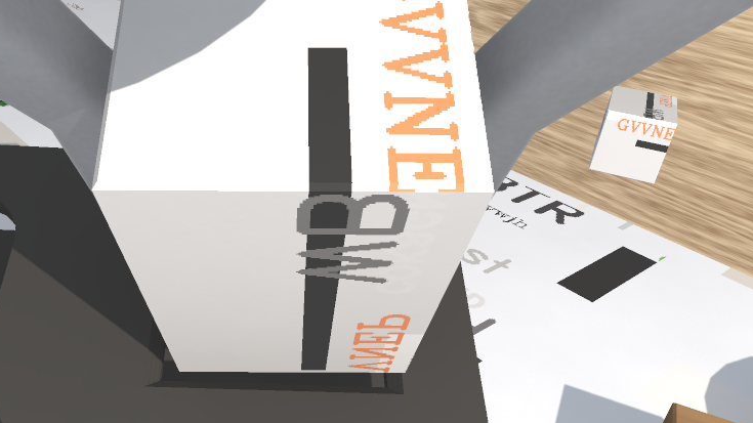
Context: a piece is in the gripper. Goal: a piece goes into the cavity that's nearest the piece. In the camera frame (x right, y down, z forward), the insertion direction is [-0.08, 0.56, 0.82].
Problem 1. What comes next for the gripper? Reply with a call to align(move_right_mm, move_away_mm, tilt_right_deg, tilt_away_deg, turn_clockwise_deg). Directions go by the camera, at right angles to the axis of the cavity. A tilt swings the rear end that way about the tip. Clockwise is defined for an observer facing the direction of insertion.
align(-2.4, 0.3, 3, 9, 0)
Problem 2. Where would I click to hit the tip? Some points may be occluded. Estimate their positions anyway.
[293, 272]
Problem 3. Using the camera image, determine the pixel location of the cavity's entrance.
[276, 282]
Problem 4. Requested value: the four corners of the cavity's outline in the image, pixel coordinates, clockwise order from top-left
[180, 196], [374, 206], [390, 382], [158, 374]
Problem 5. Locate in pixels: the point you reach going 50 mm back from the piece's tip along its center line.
[294, 48]
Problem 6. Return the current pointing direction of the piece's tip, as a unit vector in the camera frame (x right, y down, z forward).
[-0.01, 0.43, 0.90]
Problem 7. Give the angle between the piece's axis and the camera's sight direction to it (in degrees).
26°
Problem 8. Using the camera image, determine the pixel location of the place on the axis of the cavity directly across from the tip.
[278, 269]
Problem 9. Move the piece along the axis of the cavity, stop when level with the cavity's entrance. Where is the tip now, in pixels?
[291, 285]
